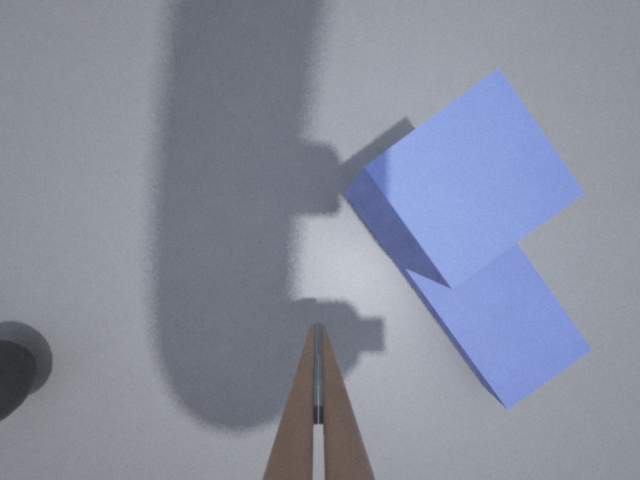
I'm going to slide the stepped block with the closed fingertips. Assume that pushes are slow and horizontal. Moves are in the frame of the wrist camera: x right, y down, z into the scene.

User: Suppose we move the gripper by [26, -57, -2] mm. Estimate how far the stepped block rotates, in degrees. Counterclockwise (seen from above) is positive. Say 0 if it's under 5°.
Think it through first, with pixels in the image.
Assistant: The push goes from [317, 329] to [380, 193].
In the image, it goes mostly up.
The center of mass is at [453, 235].
The push's line passes left of the center of mass.
Pushing up, left of the center of mass, turns it clockwise.
Answer: -11
